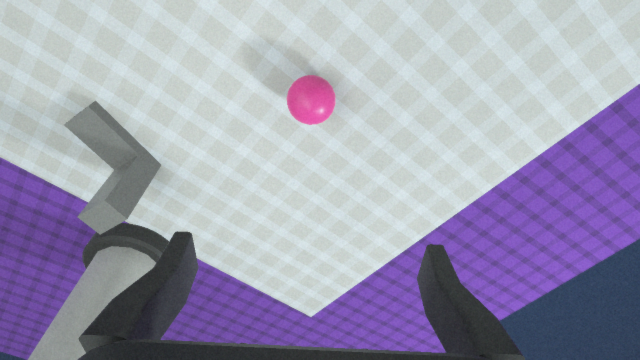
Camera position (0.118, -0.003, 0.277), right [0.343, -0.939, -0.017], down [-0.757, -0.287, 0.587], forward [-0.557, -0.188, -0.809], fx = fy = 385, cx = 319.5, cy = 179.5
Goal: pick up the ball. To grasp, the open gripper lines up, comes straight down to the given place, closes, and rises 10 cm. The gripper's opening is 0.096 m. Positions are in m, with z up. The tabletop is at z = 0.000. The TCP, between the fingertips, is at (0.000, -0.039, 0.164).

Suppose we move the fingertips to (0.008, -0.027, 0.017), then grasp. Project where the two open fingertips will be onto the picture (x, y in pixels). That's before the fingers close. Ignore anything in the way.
(238, 88) and (372, 96)

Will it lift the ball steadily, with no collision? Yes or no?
Yes

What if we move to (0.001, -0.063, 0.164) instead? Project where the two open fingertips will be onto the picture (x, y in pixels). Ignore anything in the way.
(251, 264) and (470, 275)

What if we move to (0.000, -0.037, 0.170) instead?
(187, 261) and (421, 273)
